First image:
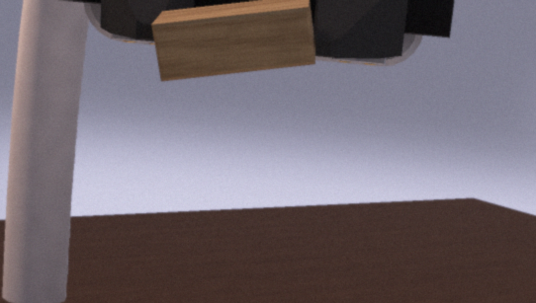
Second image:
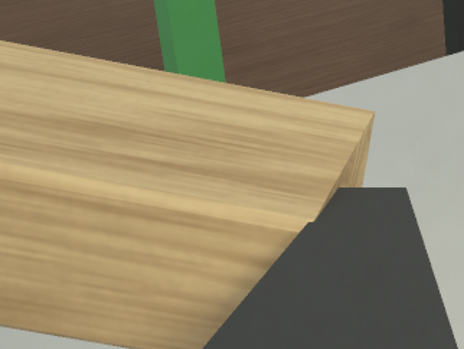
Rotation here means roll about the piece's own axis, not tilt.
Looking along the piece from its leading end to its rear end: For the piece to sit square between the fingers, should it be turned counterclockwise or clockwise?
clockwise
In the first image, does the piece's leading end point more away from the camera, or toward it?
toward
